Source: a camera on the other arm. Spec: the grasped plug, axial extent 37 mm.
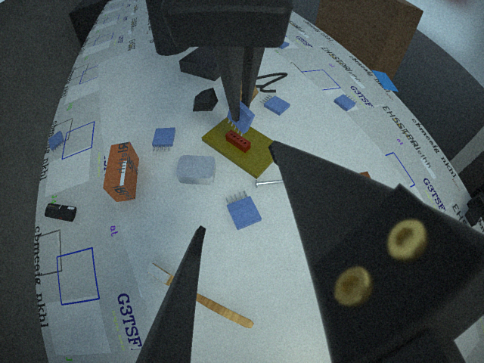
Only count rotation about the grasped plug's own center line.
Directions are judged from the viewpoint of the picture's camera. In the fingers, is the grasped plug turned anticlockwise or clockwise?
Clockwise
